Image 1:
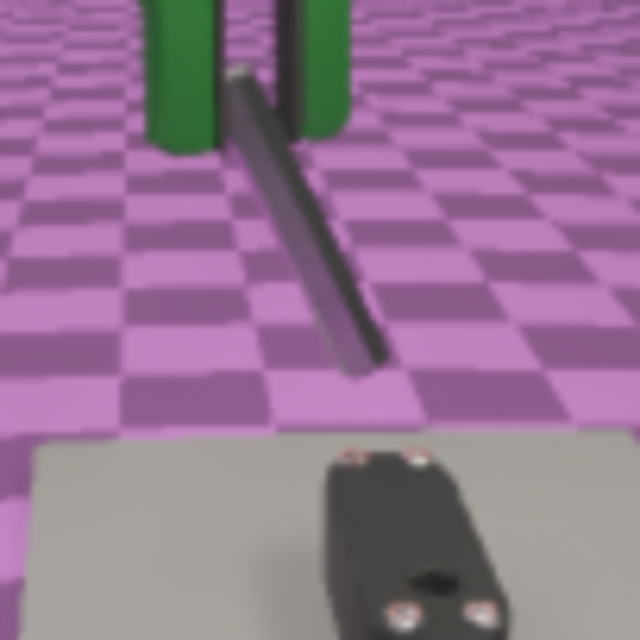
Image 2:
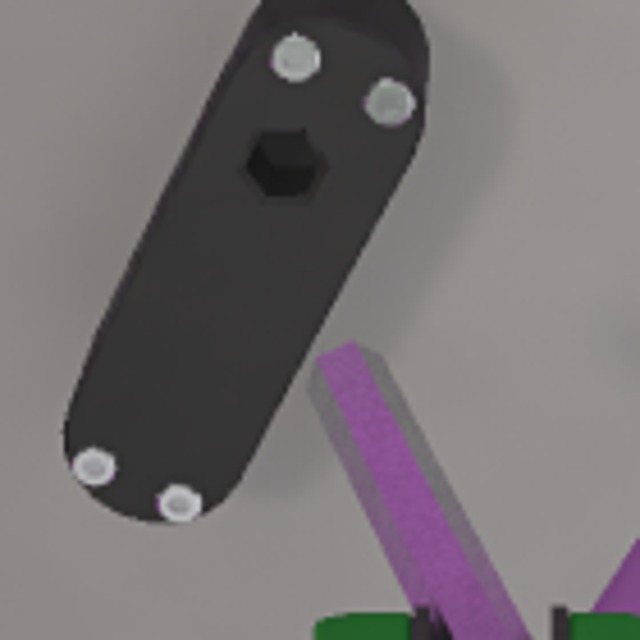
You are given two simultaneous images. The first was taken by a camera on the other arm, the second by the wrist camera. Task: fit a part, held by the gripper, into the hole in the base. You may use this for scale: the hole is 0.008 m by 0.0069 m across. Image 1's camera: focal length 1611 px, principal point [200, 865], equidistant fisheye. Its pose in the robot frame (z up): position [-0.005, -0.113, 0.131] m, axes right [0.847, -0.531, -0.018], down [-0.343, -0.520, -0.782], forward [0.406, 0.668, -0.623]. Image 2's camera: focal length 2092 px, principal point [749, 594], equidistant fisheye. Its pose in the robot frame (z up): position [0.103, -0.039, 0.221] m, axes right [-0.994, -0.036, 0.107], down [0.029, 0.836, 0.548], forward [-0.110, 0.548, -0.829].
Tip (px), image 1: [367, 367]
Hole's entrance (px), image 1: [436, 580]
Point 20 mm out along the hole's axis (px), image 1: [444, 449]
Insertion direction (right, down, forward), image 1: [0.02, 0.78, 0.62]
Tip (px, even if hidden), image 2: [343, 370]
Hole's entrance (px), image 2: [283, 167]
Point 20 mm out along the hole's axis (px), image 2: [263, 246]
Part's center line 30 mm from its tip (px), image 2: [459, 601]
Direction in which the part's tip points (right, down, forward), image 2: [-0.44, -0.68, 0.59]
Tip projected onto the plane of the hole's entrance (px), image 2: [362, 232]
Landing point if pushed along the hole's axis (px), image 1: [359, 572]

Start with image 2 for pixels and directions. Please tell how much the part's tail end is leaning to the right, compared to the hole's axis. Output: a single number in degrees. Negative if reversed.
23

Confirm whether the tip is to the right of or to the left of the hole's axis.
Right

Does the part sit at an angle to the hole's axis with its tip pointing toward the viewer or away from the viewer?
Toward

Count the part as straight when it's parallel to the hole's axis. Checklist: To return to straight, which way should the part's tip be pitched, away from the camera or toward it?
The tip should be pitched 9° away from the camera.

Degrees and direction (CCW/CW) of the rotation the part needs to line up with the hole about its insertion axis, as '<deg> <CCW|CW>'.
14 CW

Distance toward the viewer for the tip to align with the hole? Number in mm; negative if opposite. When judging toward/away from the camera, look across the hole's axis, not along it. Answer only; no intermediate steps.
5.6

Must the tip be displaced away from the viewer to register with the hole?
No
